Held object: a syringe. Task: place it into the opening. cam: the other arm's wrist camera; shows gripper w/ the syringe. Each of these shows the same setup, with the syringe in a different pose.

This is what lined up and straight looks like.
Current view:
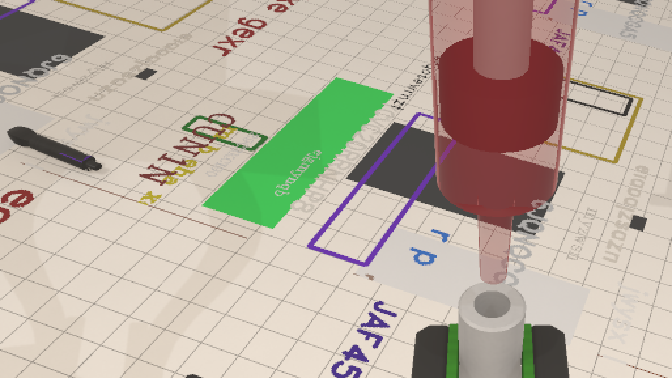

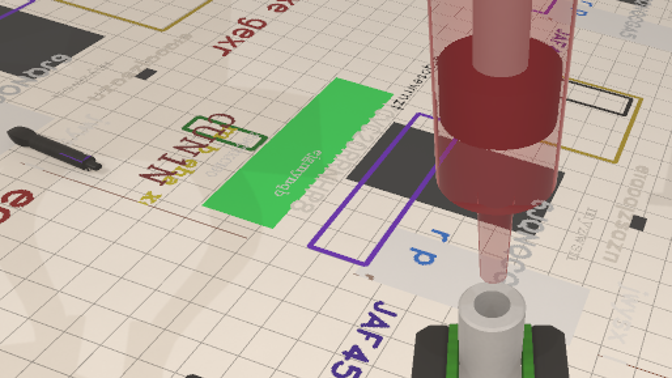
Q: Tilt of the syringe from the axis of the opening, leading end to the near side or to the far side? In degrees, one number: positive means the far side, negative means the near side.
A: -0.5
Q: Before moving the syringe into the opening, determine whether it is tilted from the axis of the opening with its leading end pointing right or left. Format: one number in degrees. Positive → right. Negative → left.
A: +0.2
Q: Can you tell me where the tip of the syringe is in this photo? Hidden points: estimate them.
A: (493, 274)
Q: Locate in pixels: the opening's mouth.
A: (492, 304)

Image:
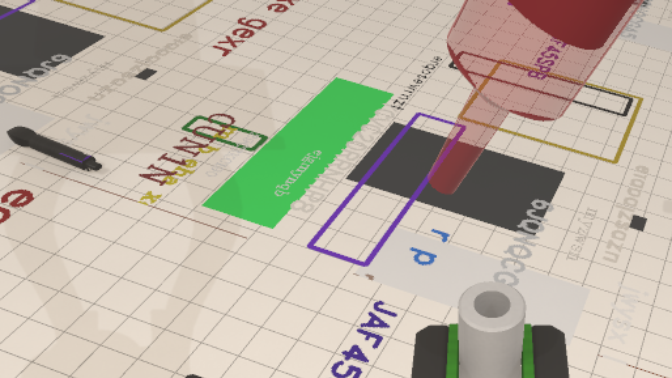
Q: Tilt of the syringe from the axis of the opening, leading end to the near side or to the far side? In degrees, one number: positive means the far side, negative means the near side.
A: +1.5
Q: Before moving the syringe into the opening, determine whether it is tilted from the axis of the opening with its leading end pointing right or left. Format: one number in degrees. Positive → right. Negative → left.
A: -27.1
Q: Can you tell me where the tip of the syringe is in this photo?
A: (441, 182)
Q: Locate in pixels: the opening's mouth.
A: (492, 304)

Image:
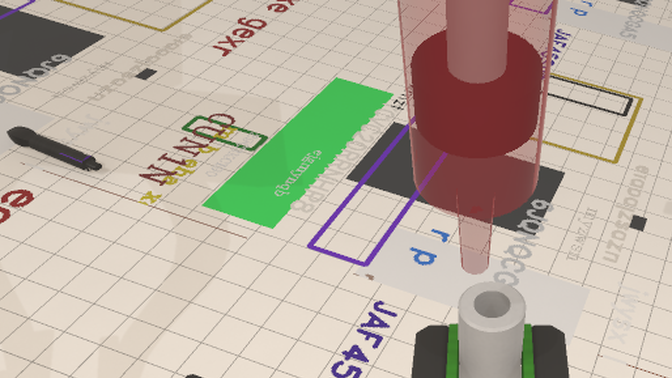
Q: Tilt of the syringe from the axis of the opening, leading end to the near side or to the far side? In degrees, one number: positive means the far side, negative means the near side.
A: +6.3
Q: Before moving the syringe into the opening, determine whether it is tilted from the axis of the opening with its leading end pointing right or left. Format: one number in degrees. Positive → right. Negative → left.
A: -0.2
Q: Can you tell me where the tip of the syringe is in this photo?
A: (475, 263)
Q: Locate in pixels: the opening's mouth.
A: (492, 304)

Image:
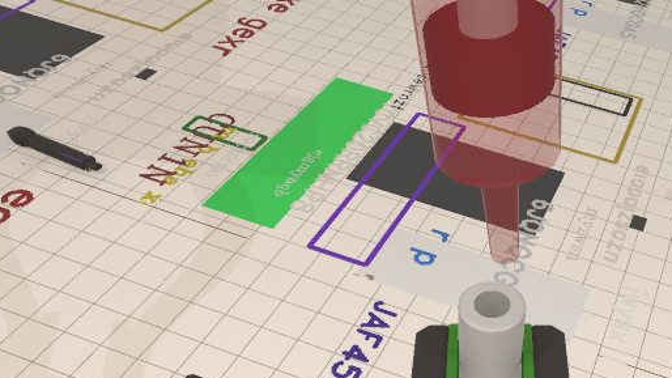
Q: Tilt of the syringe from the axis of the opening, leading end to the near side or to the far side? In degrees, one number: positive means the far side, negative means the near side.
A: -0.2
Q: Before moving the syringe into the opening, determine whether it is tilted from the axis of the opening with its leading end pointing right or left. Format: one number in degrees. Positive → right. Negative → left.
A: +5.3
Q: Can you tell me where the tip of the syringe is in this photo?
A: (504, 254)
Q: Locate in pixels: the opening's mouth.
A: (492, 304)

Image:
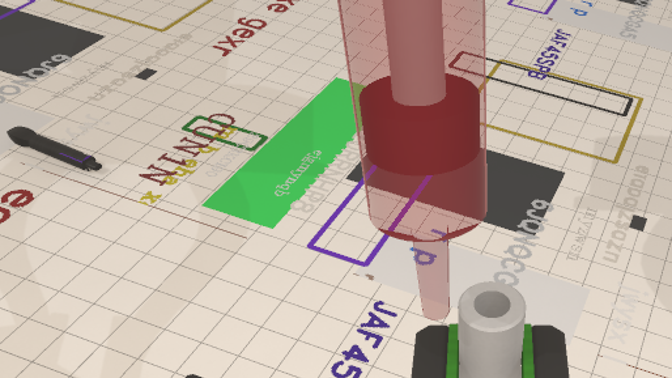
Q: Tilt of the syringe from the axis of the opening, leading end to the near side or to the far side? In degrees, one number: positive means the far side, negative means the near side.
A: -8.2
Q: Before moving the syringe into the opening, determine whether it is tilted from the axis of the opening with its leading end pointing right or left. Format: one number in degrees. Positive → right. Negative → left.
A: +1.3
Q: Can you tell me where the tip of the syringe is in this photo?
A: (436, 311)
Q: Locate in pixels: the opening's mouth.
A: (492, 304)
